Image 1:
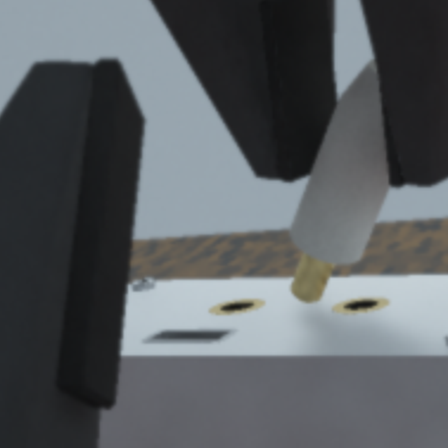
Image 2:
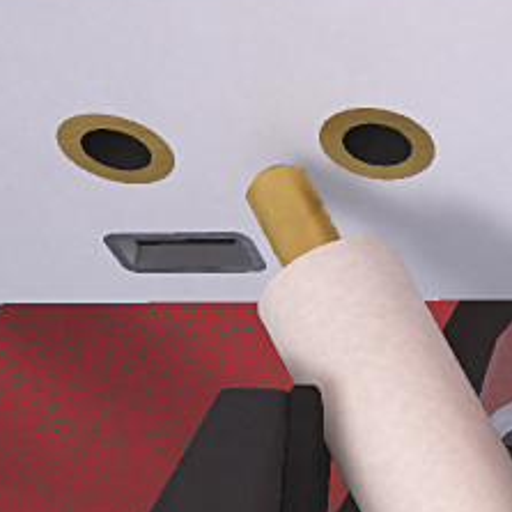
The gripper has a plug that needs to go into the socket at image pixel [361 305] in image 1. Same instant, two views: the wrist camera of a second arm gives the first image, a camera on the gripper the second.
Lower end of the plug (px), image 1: [304, 296]
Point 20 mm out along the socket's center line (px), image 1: [348, 186]
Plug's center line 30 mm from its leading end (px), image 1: [365, 142]
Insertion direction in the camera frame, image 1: [0.09, 0.99, 0.13]
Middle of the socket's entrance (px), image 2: [377, 144]
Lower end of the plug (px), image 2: [272, 179]
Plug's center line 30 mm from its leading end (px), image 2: [432, 476]
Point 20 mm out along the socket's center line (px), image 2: [351, 357]
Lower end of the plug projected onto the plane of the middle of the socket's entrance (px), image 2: [275, 158]
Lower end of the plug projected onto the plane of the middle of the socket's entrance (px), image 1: [305, 308]

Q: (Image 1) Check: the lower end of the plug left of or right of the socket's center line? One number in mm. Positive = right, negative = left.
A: -9.1

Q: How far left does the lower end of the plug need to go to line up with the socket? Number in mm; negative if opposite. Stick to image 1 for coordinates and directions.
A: -9.1

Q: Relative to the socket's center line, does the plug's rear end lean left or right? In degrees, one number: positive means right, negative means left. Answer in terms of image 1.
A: 24

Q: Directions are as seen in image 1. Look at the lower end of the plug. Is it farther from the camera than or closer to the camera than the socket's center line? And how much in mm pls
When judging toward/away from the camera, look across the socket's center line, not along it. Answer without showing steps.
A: Farther, 2.3 mm

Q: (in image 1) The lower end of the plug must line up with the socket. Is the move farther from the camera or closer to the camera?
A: Closer

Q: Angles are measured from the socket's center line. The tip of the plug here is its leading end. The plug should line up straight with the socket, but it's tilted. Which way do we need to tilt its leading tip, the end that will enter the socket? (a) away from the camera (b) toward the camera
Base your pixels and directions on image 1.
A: b

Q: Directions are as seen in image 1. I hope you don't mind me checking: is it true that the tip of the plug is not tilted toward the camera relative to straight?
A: Yes
